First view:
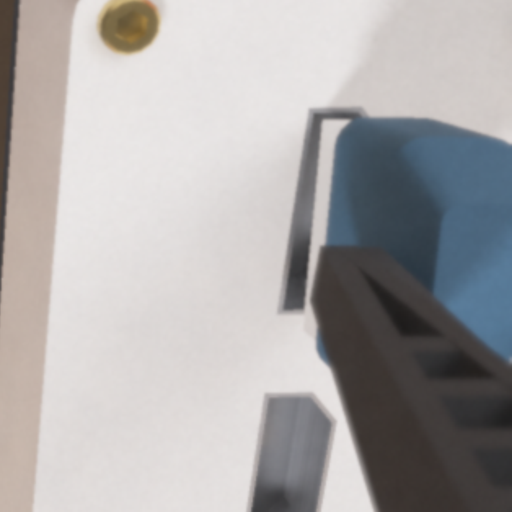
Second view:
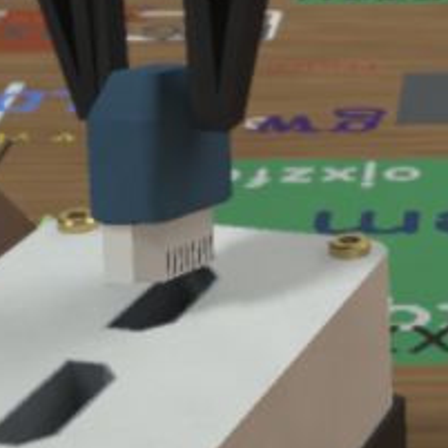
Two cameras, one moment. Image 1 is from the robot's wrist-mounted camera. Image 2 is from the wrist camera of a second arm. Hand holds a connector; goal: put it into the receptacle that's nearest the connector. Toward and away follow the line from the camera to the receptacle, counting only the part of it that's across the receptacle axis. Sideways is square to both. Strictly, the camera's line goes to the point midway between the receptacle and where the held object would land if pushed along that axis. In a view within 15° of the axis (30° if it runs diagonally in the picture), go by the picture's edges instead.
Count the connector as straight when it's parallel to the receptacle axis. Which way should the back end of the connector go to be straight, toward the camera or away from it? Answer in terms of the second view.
Toward the camera, by 12°.
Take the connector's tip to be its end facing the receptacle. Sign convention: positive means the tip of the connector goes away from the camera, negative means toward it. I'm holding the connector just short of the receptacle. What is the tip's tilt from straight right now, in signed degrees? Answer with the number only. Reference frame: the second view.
-12
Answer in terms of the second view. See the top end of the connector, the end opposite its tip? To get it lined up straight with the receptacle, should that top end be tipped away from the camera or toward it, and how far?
Toward the camera, 12 degrees.
